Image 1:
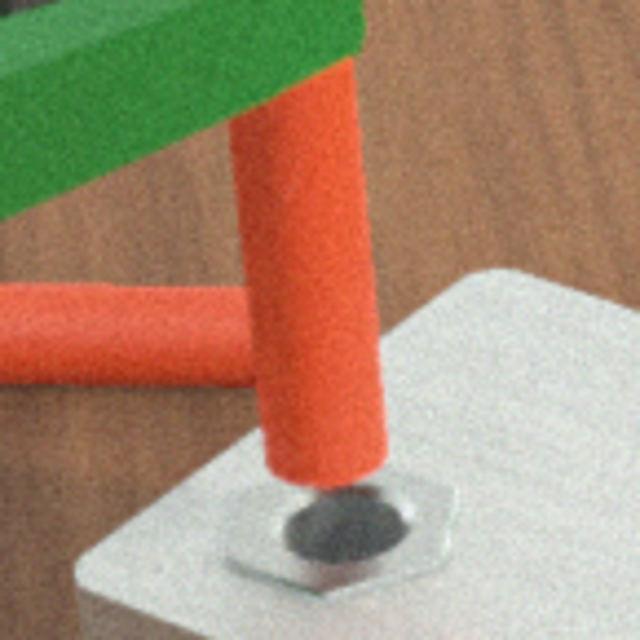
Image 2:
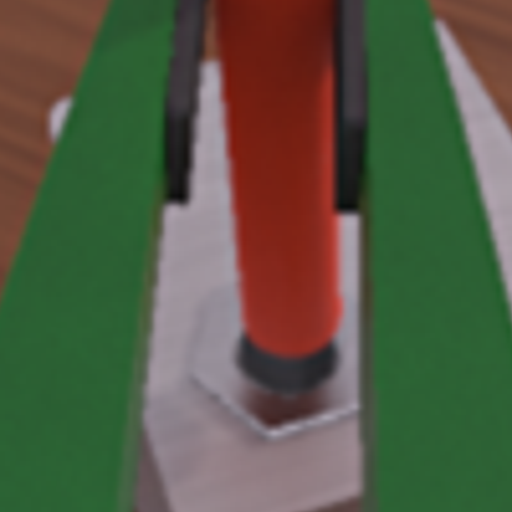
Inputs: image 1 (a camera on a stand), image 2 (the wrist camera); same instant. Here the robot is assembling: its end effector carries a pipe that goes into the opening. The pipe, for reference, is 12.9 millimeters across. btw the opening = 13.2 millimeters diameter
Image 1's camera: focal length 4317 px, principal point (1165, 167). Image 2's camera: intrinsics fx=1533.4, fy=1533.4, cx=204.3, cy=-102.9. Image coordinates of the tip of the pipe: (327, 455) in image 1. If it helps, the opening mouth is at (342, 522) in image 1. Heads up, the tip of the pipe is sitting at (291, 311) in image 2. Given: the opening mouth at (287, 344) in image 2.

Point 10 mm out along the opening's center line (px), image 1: (336, 444)
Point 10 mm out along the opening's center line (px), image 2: (288, 299)
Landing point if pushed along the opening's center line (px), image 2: (290, 353)
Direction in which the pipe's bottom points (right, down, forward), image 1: [0.00, 0.89, 0.46]
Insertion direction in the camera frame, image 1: [-0.03, 0.87, 0.50]
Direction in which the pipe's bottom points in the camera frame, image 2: [0.07, 0.77, 0.64]
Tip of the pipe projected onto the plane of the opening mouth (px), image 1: (333, 528)
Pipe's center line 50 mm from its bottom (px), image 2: (275, 31)
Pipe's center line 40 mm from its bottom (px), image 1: (292, 116)
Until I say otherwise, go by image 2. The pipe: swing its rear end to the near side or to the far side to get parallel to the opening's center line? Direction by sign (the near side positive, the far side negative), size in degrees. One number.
+0.6
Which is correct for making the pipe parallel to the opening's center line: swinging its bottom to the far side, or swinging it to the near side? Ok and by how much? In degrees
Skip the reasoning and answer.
Far side, 0.6°
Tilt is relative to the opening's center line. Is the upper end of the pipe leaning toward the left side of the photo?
Yes
